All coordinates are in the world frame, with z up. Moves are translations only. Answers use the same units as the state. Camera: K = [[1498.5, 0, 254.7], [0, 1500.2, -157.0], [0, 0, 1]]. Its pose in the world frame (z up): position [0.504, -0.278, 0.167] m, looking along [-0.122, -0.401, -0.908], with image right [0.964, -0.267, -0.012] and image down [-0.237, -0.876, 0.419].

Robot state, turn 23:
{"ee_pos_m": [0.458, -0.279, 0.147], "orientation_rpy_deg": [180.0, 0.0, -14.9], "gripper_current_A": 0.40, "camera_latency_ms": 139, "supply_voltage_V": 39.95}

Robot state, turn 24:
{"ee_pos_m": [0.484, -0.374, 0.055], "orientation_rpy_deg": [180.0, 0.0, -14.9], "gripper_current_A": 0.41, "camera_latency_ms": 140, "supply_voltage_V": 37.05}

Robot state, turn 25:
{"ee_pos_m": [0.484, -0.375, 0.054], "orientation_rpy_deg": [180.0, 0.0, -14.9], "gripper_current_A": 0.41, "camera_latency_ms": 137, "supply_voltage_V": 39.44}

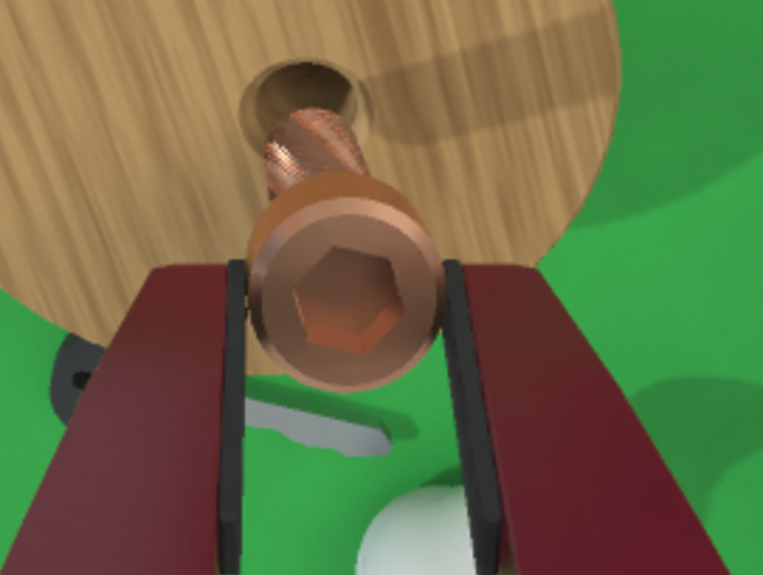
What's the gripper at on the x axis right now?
0.484
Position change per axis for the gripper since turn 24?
[0.000, -0.001, -0.001]
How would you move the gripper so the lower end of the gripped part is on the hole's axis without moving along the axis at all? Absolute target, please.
[0.484, -0.374, 0.054]
